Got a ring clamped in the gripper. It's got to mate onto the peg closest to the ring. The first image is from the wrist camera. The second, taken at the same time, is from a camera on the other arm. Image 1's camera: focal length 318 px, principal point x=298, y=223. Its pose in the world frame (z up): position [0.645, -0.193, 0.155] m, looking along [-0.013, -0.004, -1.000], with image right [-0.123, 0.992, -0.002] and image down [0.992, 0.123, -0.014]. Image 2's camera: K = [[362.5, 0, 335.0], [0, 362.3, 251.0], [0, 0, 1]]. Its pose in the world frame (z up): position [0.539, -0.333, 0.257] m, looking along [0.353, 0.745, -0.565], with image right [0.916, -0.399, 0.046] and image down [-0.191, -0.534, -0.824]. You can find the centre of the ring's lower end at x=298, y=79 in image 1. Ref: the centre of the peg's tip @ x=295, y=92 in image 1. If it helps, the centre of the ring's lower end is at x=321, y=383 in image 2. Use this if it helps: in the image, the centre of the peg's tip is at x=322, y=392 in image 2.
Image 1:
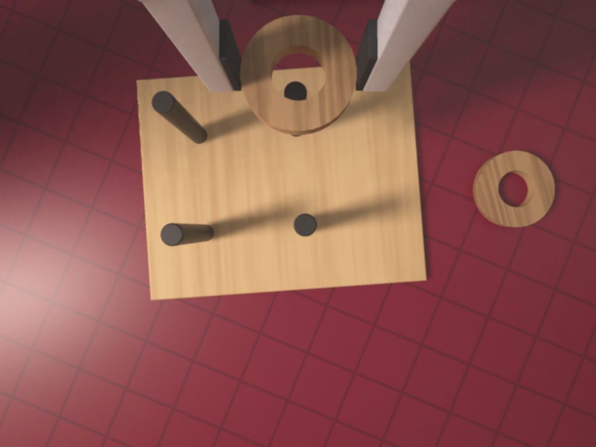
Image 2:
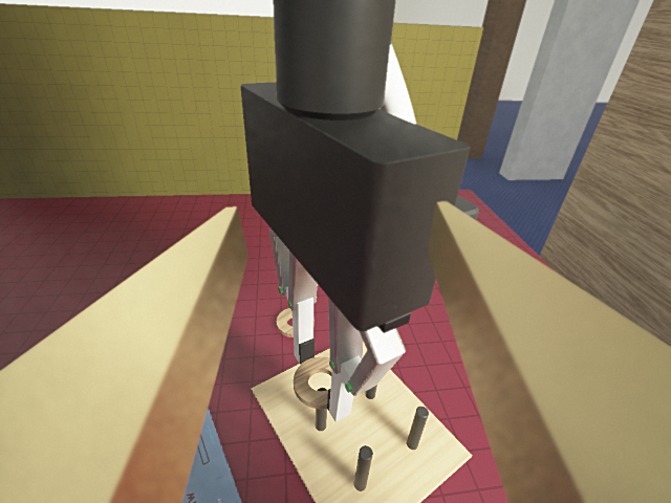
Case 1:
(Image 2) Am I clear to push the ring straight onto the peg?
Yes. It's lined up and straight, so slide it straight on.
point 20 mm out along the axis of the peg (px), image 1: x=294, y=62
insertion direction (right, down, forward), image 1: [0.00, 0.01, 1.00]
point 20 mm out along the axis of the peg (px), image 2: x=323, y=373
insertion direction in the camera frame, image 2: [-0.05, 0.82, 0.57]
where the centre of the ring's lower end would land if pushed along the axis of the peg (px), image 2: x=320, y=391
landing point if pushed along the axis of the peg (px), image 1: x=298, y=90
